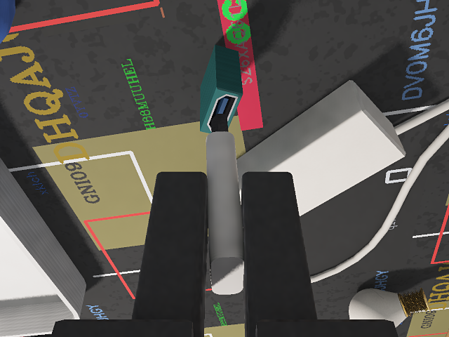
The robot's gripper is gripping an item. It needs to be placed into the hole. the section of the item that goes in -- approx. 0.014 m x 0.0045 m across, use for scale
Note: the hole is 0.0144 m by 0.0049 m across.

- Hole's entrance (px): [220, 114]
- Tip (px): [219, 132]
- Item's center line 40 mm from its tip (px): [225, 245]
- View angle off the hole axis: 38.1 degrees
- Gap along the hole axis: 11 mm
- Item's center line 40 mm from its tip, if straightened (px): [223, 245]
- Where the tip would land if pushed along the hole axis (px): [218, 109]
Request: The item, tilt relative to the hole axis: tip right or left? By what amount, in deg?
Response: Left, 0.6 degrees
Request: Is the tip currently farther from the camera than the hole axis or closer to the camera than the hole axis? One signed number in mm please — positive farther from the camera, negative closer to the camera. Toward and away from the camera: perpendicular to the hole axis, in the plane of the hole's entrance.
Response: -2
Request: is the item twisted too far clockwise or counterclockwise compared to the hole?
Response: counterclockwise
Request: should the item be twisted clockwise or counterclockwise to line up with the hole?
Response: clockwise
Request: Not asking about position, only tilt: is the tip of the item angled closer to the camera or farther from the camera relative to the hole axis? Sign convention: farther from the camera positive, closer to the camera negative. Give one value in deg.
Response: 0.0
